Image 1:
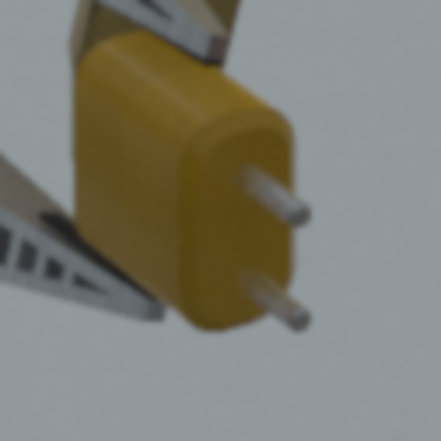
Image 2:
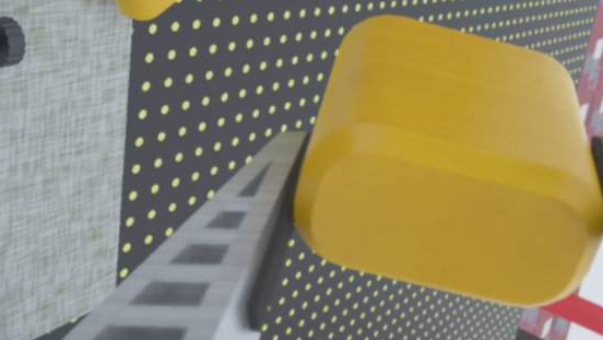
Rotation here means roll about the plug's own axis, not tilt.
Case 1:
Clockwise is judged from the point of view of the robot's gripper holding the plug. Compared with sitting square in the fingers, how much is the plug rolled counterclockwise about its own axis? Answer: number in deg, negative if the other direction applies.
-16
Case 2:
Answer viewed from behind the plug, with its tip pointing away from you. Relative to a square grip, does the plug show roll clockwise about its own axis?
yes
